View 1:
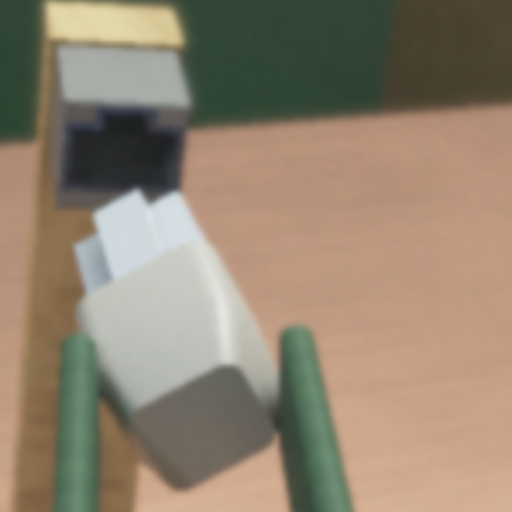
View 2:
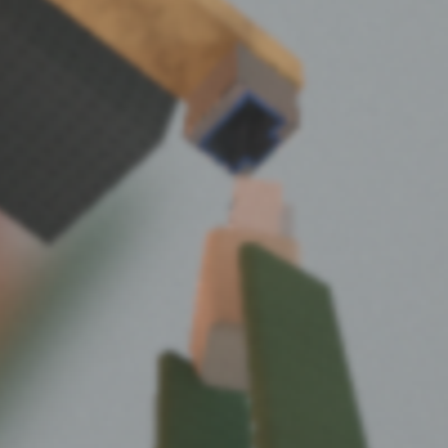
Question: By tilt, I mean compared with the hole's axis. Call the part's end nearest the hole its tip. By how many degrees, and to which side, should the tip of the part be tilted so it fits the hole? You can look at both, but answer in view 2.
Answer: 2.5° to the left
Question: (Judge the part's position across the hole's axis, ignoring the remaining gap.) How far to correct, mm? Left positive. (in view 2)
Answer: 1.9 mm
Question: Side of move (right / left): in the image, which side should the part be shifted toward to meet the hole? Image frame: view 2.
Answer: Left
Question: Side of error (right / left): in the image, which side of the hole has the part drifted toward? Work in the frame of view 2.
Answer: Right
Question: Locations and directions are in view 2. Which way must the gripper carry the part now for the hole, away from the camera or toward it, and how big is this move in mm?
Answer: Toward the camera, 1.2 mm.
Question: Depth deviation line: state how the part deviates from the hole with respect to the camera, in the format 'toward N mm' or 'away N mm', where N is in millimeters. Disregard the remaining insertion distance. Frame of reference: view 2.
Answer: away 1.2 mm
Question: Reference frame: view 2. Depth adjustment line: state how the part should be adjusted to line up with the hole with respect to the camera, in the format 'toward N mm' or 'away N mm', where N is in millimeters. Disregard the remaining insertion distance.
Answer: toward 1.2 mm
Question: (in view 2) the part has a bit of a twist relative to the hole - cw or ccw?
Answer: ccw
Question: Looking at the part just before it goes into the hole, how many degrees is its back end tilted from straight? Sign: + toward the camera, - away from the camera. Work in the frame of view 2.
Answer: -3.4°
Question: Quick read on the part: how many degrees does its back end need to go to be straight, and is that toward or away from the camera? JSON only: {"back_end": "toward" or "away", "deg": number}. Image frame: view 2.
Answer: {"back_end": "toward", "deg": 3.4}
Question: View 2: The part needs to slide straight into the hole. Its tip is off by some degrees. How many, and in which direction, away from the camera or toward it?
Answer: 3.4 degrees, toward the camera.
